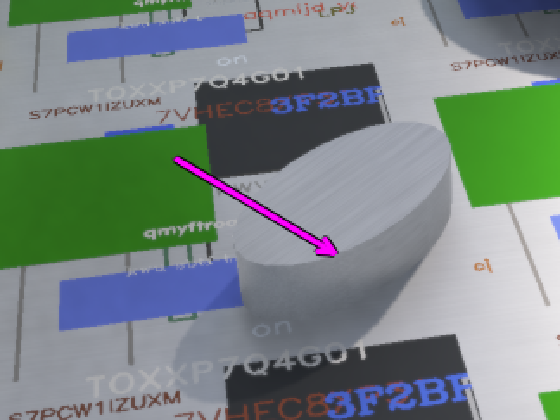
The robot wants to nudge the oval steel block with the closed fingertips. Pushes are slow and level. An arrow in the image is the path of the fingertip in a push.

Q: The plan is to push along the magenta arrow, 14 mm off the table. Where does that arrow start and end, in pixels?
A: From [176, 159] to [333, 252]

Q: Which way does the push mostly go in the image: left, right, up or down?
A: right

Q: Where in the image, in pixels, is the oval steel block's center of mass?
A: [348, 216]

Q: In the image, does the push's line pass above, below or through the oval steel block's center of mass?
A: Below it

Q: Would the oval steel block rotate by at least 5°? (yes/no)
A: yes
